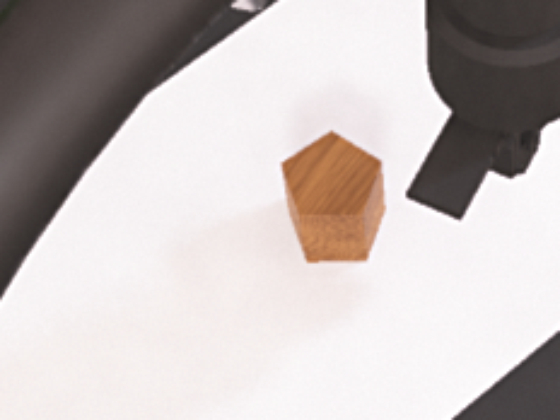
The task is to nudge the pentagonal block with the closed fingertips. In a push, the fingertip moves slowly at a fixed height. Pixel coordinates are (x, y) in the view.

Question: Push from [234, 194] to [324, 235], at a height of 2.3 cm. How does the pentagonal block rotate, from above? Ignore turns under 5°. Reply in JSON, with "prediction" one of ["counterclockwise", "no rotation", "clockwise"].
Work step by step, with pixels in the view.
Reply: In the view, it goes mostly right.
The center of mass is at [334, 201].
The push's line passes below the center of mass.
Pushing right, below the center of mass, turns it counterclockwise.
Answer: {"prediction": "counterclockwise"}
